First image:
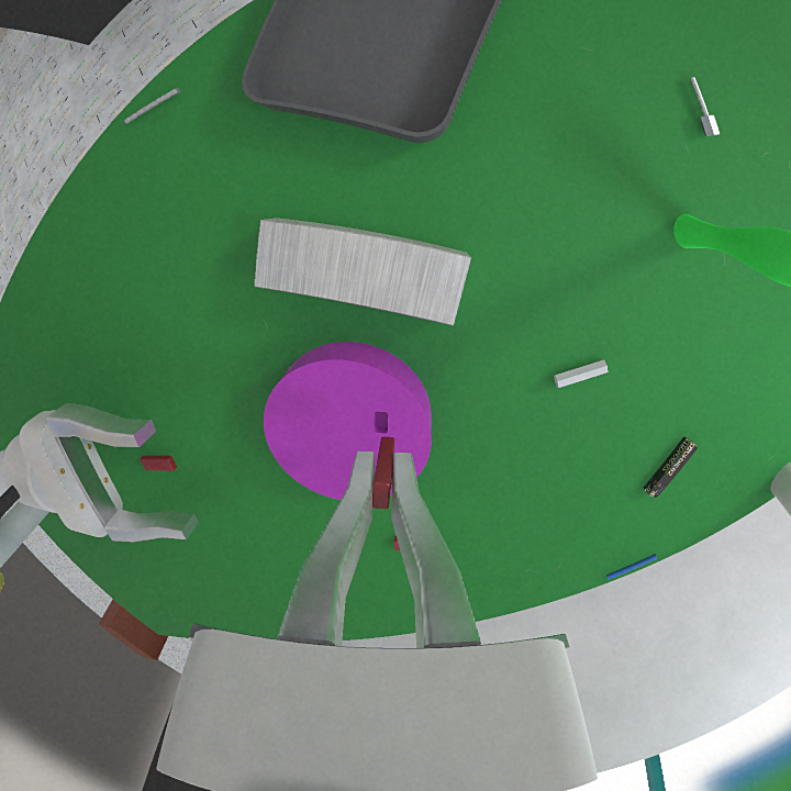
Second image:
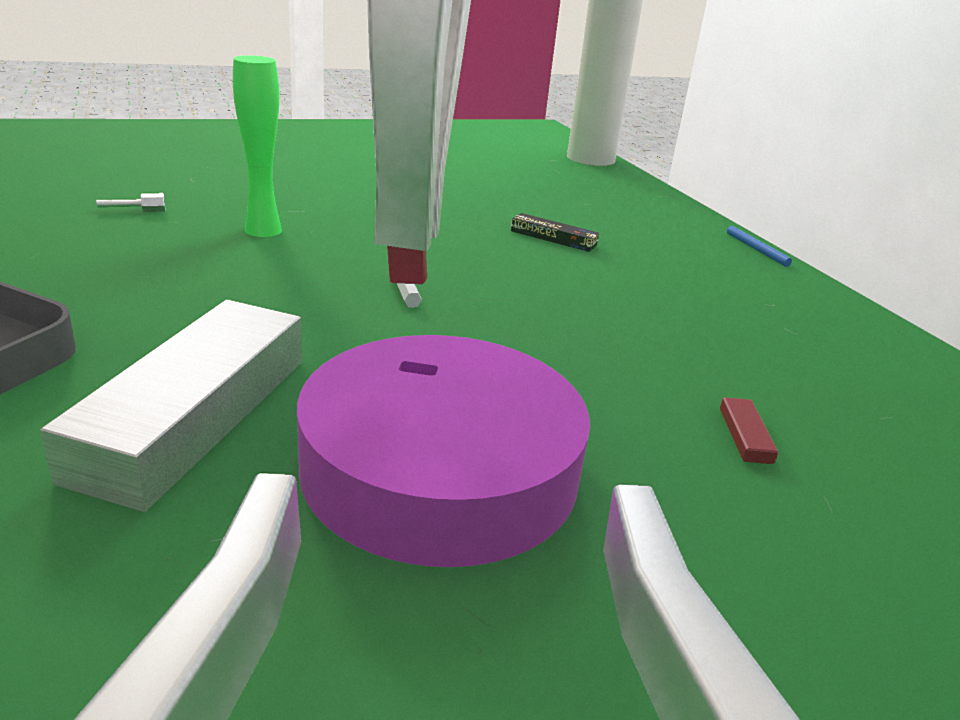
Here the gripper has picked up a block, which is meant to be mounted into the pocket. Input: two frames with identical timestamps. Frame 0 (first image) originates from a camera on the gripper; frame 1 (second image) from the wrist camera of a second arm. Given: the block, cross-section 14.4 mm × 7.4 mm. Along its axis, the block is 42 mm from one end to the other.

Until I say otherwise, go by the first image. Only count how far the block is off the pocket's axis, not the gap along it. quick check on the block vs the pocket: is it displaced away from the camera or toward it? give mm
toward the camera, 8 mm
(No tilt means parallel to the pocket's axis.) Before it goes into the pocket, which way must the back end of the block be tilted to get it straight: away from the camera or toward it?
The back end must be tilted 6° away from the camera.
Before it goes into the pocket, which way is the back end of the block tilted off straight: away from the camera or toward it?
The back end is tilted 6° toward the camera.
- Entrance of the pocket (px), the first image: [380, 422]
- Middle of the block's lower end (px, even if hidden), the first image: [387, 448]
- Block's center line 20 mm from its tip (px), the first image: [384, 469]
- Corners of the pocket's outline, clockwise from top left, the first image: [374, 411], [388, 412], [387, 433], [373, 432]
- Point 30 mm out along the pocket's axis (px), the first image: [374, 452]
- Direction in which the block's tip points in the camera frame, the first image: [0.05, -0.38, 0.92]
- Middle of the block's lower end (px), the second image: [408, 280]
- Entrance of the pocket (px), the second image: [418, 368]
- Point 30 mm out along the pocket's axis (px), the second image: [422, 302]
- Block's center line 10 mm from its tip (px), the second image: [407, 257]
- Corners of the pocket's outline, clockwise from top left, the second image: [402, 360], [439, 366], [435, 376], [397, 370]
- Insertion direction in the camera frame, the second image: [-0.09, 0.86, 0.50]
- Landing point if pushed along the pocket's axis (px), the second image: [404, 357]
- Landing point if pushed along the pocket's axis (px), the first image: [393, 413]
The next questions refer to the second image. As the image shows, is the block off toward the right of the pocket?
No
